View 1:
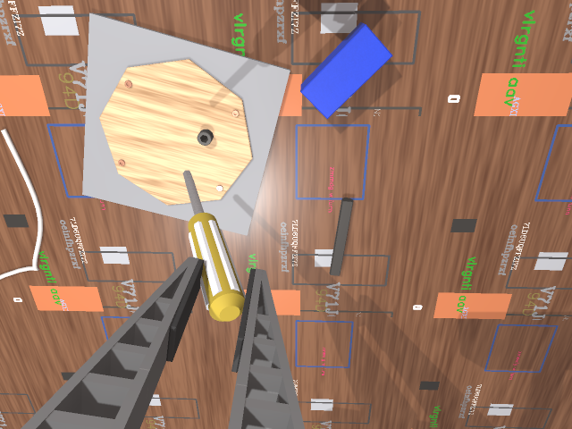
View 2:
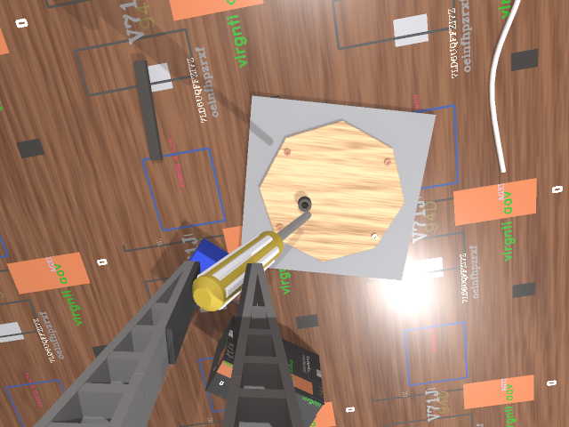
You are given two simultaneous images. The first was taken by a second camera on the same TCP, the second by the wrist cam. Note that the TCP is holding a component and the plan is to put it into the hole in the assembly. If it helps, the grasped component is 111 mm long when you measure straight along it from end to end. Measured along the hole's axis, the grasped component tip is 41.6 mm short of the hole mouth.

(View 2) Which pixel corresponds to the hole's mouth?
[304, 205]

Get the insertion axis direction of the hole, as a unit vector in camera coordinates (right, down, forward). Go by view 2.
[0.01, -0.31, 0.95]

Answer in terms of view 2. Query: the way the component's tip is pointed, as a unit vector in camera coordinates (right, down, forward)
[0.38, -0.26, 0.89]

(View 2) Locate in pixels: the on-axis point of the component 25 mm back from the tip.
[292, 226]

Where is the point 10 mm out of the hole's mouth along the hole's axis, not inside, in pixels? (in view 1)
[200, 143]

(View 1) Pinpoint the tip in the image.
[187, 173]

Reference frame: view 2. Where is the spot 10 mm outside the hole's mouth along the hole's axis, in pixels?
[305, 209]

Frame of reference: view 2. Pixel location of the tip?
[308, 214]

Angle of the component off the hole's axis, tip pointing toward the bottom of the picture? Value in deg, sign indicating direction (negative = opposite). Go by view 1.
-5.2

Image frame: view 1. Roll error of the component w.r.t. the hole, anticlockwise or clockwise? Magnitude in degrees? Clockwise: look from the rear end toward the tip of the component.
Hard to tell from this view: somewhere between 20.0° clockwise and 13.0° anticlockwise. I'd look again from closer, or from another side.

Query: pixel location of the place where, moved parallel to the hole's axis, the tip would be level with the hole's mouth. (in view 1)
[203, 149]

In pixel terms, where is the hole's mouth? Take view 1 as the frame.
[204, 138]

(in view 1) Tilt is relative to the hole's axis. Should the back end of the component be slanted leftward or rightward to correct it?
It should be slanted leftward.

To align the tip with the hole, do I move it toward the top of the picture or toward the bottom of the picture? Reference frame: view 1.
Up

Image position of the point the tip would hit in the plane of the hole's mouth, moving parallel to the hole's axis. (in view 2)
[305, 195]
